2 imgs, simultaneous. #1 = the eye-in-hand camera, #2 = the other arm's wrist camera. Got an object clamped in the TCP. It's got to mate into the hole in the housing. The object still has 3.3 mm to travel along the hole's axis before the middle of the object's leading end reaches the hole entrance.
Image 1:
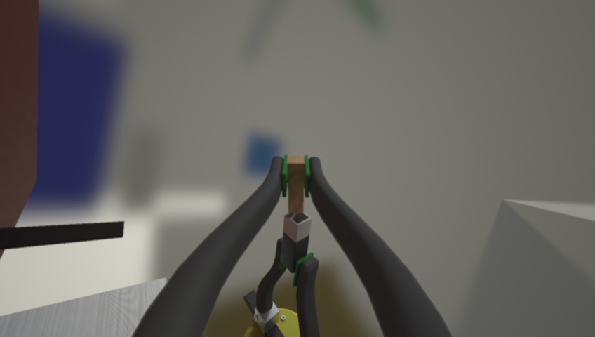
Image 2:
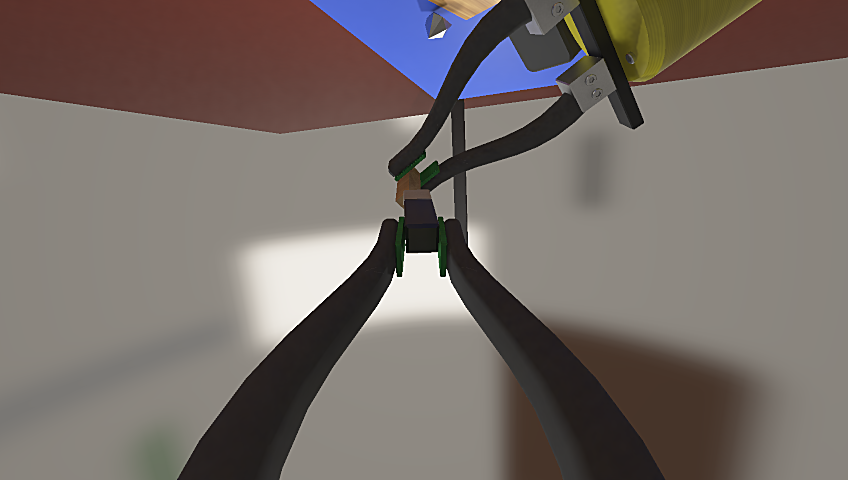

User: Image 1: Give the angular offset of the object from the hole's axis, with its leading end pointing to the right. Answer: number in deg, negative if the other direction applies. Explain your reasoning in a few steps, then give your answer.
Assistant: Leading end at (295, 208)
30 mm back along its center line: (296, 167)
If it were straight, that would be at (300, 164)
The difference has a component of 3.7 px to the left
At about 1.7 px/mm, that's 3.7 / 1.7 = 2.2 mm
Its tail end leans asin(2.2 / 30) = 4° that way, so its leading end points to the right
So: 4
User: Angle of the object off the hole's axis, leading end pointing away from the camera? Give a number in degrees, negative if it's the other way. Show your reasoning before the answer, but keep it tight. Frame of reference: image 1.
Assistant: Leading end at (295, 208)
30 mm back along its center line: (296, 167)
If it were straight, that would be at (300, 164)
The difference has a component of 2.6 px nearer to the camera
At about 0.6 px/mm, that's 2.6 / 0.6 = 4.3 mm
Its tail end leans asin(4.3 / 30) = 8° that way, so its leading end points further from the camera
So: 8
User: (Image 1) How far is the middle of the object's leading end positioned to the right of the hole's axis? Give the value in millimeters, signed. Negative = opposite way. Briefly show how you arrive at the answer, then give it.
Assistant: Leading end at (295, 208), hole at (298, 216)
Gap along the axis ≈ 3.3 mm
Pushed straight in, it lands at (295, 212)
Its miss has a component of 3.0 px to the left
Scale that way ≈ 1.56 px/mm
Offset = 3.0 / 1.56 = 1.9 mm
So: -1.9
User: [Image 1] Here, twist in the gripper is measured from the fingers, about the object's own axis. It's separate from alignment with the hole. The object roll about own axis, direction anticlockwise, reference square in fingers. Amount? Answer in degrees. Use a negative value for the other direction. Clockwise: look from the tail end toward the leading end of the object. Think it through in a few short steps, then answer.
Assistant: Across its leading end, its midline runs from (288, 208) to (303, 208)
Square in the fingers, that would run from (288, 208) to (303, 208)
So it's rolled about 0°
So: 0
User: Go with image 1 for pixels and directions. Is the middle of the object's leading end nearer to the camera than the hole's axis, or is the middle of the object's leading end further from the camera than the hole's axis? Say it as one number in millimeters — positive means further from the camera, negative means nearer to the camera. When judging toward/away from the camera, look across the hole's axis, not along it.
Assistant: 3.8
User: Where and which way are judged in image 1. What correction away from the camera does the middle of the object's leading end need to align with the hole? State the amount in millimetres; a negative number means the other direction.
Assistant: -3.8
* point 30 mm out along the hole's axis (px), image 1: (302, 172)
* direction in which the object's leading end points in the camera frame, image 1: [0.00, 0.89, 0.46]
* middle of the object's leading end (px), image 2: (408, 202)
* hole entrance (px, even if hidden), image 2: (416, 201)
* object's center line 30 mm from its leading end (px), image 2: (409, 176)
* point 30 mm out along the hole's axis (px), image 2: (413, 182)
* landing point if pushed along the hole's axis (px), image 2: (408, 204)
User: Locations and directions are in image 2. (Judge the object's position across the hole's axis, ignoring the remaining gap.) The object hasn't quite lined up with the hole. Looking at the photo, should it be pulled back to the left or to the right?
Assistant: It should be pulled back to the right.
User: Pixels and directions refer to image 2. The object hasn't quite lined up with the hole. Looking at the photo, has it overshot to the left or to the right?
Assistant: It has overshot to the left.
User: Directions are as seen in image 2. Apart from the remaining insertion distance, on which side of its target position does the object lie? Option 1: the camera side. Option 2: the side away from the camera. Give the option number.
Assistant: 2
